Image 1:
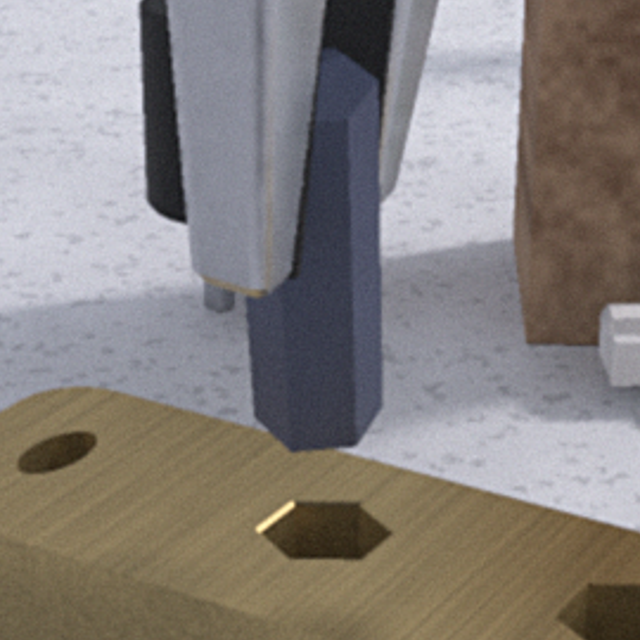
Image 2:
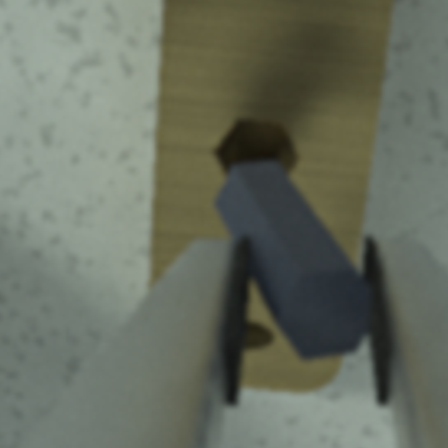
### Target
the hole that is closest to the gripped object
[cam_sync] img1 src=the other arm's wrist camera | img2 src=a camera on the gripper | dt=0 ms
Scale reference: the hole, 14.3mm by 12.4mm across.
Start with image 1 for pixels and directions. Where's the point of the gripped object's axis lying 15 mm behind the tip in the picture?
(313, 298)
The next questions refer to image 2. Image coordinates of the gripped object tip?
(256, 198)
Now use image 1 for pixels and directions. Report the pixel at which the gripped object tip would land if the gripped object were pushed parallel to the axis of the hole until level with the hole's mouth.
(318, 530)
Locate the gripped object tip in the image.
(318, 412)
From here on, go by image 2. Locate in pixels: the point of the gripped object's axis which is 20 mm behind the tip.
(288, 250)
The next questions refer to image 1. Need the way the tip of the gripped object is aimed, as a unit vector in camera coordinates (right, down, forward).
[0.01, 0.70, 0.71]
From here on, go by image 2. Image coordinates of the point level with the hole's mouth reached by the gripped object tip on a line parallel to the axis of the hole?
(260, 160)
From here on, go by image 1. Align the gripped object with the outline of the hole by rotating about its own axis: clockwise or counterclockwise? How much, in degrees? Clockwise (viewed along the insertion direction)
6° clockwise
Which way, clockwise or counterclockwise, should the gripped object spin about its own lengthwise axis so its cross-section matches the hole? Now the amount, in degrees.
6° clockwise
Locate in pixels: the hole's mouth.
(326, 529)
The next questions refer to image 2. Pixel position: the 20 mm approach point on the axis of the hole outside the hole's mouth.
(250, 212)
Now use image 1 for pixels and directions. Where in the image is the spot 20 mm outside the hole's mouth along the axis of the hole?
(327, 358)
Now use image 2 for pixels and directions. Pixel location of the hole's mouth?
(257, 156)
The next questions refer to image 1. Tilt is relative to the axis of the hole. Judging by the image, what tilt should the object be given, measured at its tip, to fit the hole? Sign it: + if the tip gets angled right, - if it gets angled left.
-2°
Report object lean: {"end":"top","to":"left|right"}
{"end":"top","to":"left"}
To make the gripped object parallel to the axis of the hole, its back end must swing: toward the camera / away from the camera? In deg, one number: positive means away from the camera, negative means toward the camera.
16
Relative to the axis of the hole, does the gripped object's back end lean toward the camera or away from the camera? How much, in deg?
16° toward
